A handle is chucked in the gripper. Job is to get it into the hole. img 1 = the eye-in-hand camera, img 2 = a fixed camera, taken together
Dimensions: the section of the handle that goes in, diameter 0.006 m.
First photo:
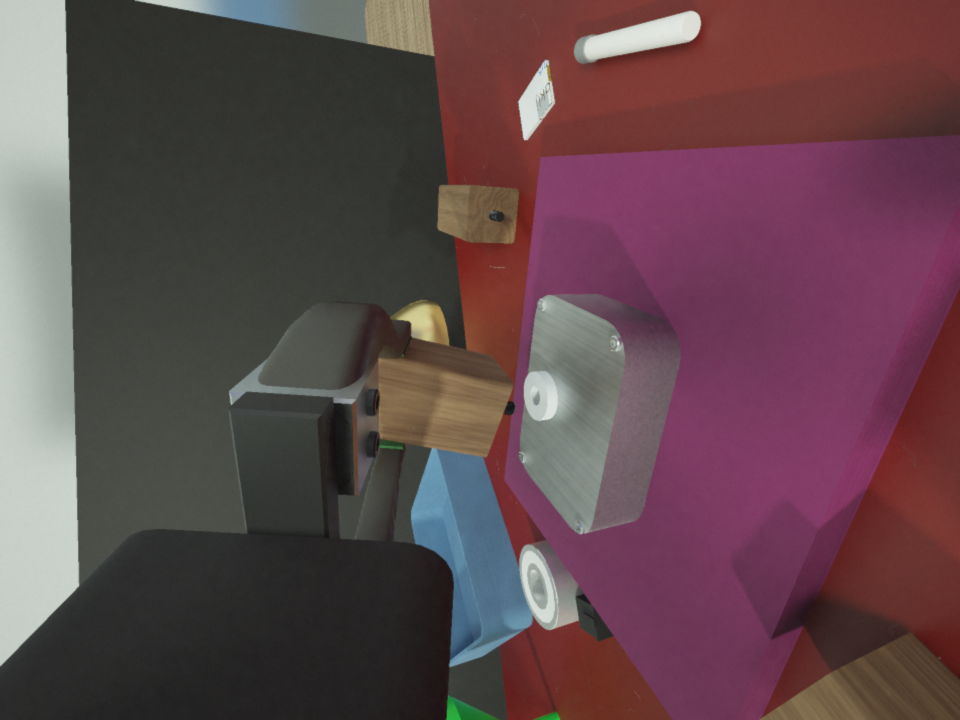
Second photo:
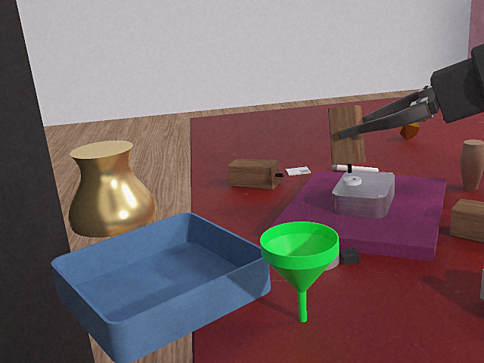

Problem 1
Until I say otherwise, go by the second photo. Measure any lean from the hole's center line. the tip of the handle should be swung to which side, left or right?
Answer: left
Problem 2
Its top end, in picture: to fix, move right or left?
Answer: right
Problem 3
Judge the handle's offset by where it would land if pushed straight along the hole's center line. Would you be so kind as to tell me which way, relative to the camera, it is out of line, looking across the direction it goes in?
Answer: Toward the camera
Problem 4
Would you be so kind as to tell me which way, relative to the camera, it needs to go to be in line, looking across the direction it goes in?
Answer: Away from the camera
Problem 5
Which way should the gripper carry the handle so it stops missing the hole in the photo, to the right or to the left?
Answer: It should carry it to the right.
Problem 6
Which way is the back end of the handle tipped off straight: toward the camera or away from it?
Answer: The back end is tipped away from the camera.
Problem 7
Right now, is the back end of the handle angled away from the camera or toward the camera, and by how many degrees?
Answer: Away from the camera, 16 degrees
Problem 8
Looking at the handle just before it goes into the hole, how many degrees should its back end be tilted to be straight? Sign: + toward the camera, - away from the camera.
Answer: +16°
